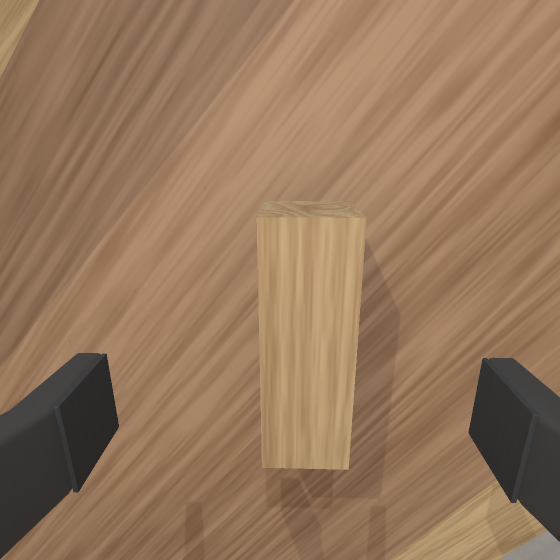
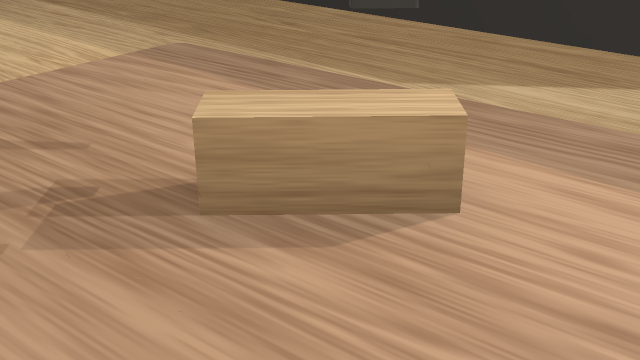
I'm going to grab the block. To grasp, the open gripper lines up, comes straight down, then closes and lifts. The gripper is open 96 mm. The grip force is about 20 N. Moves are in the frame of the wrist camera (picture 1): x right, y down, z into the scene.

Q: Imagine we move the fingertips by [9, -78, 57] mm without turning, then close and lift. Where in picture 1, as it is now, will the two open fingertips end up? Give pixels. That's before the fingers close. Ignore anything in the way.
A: [194, 166] and [426, 165]

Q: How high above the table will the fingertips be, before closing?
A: 14 mm

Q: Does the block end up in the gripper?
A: No.

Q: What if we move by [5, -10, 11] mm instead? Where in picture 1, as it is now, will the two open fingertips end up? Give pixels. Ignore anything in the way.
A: [148, 347] and [473, 350]

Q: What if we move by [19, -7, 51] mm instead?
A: [215, 337] and [457, 340]

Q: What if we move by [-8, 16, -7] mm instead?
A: [70, 462] and [458, 470]
